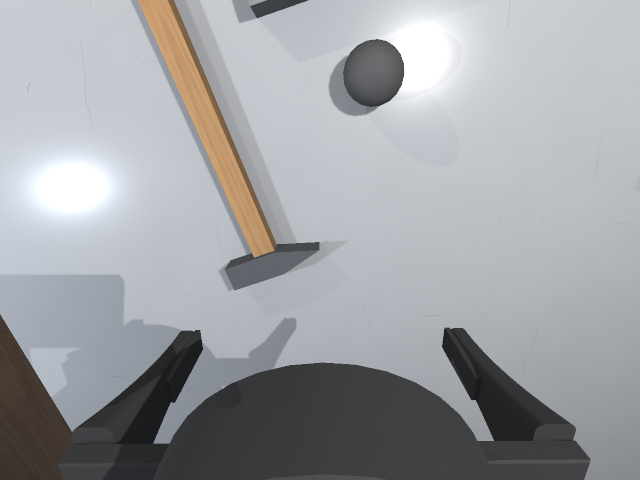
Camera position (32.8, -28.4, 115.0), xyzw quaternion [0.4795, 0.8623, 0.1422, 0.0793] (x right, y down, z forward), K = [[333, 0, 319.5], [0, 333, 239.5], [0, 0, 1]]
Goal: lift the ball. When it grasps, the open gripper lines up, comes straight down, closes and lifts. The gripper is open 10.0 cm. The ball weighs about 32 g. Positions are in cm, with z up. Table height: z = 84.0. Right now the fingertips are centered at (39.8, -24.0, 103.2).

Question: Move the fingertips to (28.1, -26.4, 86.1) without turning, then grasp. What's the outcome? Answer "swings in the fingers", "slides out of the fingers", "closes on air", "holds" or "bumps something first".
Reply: holds
